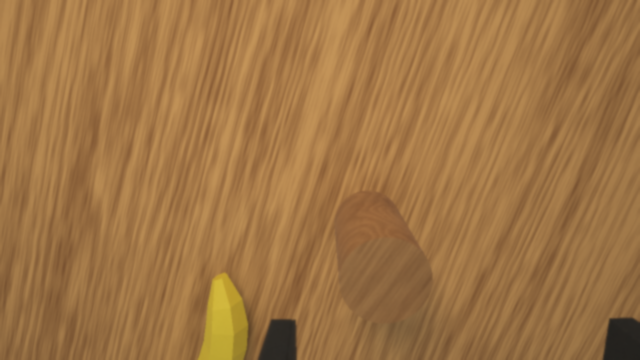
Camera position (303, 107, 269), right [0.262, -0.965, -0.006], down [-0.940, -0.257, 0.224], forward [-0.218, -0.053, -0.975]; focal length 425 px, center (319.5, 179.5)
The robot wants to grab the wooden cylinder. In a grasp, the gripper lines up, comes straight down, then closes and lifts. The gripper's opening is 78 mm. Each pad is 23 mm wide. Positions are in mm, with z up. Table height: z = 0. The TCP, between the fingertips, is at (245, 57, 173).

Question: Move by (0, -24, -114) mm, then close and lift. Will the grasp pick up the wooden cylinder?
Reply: No

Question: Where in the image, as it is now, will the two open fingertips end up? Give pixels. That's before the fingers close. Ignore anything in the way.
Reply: (353, 231) and (503, 230)

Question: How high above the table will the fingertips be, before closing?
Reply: 59 mm
